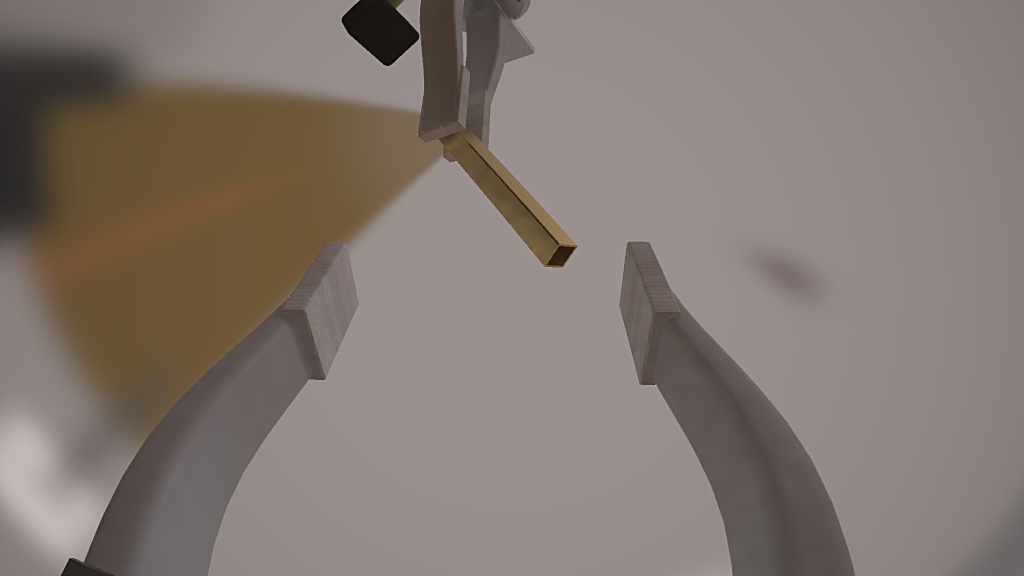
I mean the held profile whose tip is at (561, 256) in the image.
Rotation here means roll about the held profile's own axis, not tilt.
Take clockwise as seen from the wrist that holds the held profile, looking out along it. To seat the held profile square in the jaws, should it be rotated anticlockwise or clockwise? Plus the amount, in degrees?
23° anticlockwise
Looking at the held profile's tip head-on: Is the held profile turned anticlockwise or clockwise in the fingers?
anticlockwise
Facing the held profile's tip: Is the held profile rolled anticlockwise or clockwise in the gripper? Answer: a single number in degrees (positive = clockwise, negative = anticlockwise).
-23
